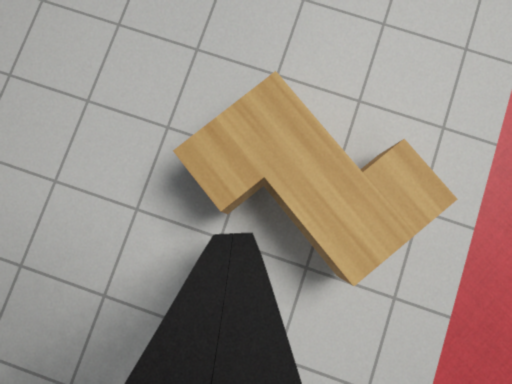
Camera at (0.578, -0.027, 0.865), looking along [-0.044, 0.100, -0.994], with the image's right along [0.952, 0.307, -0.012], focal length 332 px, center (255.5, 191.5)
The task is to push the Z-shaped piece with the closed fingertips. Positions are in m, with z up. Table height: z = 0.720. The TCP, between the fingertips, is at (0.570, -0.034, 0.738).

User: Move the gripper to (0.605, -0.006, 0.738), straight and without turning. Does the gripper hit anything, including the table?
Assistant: Yes.

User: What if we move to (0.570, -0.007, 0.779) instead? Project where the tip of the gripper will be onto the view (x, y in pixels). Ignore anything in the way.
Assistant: (253, 147)

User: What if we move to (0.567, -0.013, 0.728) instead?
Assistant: (244, 188)
